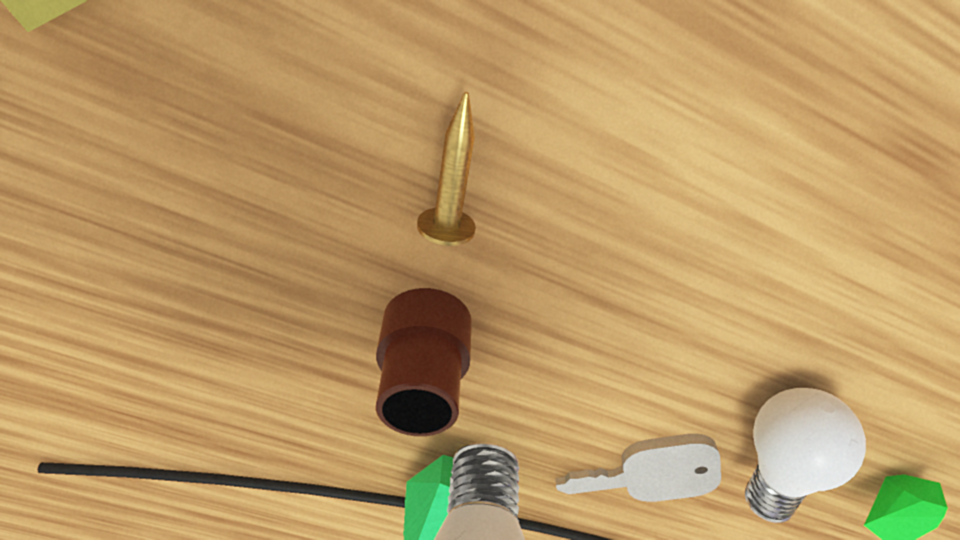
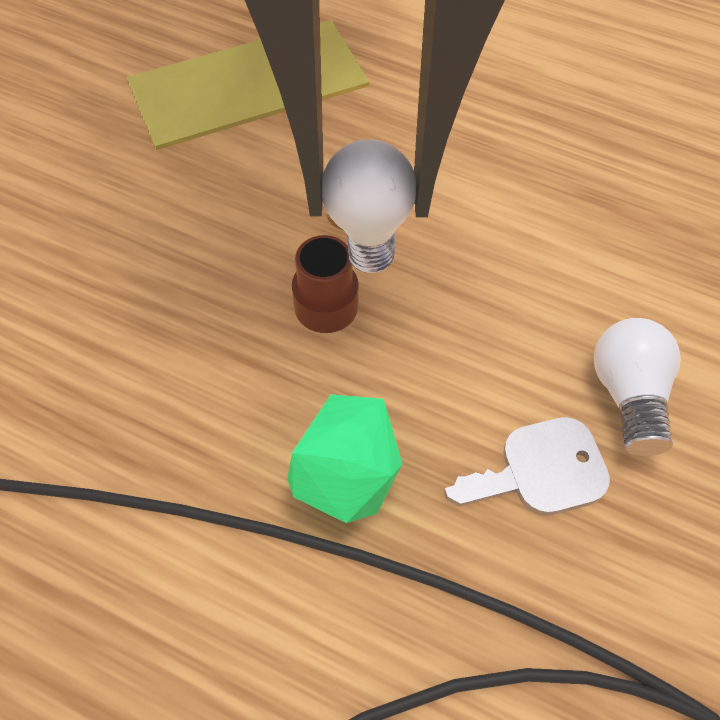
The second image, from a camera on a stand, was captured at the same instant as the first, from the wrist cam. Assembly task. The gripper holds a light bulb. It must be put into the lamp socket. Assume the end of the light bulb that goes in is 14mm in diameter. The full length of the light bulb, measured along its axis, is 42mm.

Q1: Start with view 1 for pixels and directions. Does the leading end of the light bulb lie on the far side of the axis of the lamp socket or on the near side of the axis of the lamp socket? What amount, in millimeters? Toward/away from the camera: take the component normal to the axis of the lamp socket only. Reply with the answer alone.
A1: Far side, 4 mm
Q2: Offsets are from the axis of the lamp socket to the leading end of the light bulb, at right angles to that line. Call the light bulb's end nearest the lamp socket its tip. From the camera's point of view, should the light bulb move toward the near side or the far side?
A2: Toward the near side.
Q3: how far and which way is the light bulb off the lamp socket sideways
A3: 15 mm right
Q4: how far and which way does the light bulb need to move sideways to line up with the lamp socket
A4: 15 mm left
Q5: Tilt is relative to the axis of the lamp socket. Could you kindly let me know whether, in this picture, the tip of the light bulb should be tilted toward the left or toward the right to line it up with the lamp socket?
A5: The tip should be tilted toward the left.
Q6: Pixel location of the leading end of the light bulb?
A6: x=485, y=460
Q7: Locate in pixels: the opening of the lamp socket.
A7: x=417, y=412
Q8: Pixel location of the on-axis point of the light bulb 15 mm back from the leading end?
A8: x=481, y=529
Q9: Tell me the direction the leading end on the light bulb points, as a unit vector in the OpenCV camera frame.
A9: [0.06, -0.63, 0.78]
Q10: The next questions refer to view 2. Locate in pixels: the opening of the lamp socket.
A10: x=323, y=257
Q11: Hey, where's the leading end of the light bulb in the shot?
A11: x=371, y=255
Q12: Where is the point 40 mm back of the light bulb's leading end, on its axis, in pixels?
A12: x=367, y=162
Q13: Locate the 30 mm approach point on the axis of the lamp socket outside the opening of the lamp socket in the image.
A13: x=320, y=192
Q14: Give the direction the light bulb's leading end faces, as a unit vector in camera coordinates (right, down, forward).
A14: [0.04, 0.48, 0.87]
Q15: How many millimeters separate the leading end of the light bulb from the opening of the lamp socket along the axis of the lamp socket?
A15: 8 mm
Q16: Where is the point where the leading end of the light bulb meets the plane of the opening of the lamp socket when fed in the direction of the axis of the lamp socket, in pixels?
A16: x=371, y=271
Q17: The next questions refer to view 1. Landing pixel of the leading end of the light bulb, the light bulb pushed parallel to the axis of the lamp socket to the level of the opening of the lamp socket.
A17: x=486, y=428
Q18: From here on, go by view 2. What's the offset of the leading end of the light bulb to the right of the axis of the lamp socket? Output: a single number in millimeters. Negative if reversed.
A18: +15
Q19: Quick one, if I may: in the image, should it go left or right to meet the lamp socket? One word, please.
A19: left
